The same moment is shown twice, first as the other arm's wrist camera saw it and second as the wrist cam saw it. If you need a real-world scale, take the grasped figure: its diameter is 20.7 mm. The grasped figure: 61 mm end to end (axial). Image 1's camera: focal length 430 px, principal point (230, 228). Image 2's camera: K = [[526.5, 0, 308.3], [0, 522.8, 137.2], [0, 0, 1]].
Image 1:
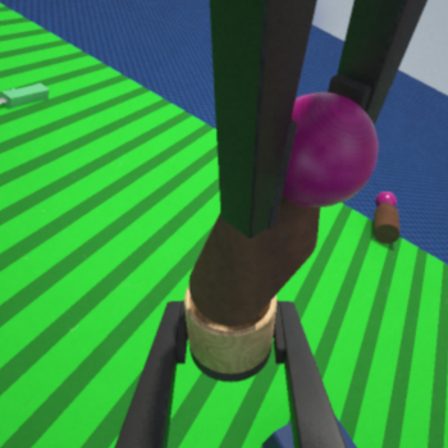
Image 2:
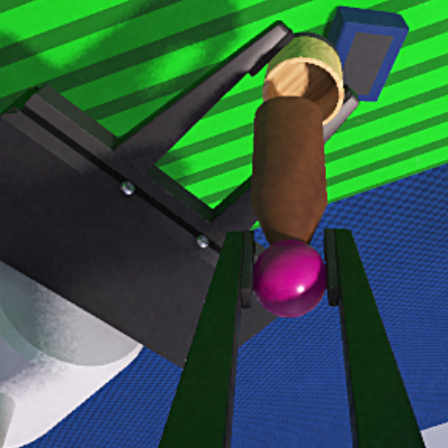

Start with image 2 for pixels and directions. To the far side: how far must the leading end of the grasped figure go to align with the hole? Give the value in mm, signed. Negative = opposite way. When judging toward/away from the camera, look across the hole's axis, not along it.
-3.2

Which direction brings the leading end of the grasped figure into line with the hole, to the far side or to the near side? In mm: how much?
3.2 mm to the near side

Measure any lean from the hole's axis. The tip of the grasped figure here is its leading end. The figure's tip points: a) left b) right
a

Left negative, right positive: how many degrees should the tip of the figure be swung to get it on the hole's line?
5°

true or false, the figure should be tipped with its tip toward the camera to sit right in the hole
false

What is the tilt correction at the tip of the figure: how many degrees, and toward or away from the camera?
21° away from the camera
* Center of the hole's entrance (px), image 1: (230, 296)
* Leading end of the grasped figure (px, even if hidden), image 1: (227, 289)
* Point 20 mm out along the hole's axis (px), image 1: (230, 245)
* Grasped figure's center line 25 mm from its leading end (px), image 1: (261, 237)
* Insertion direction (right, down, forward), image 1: [0.00, 0.75, 0.66]
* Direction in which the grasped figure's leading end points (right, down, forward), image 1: [-0.30, 0.55, 0.78]
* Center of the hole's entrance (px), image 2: (302, 95)
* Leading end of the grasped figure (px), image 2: (288, 116)
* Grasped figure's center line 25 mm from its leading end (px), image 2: (289, 186)
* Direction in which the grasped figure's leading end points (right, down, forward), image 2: [-0.03, -0.80, 0.61]
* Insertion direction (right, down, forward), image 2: [0.02, -0.51, 0.86]
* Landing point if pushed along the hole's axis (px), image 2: (289, 103)
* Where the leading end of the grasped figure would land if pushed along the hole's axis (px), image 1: (227, 310)

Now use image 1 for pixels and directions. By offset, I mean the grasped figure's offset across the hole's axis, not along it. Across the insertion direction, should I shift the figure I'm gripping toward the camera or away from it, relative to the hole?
I should shift it away from the camera.
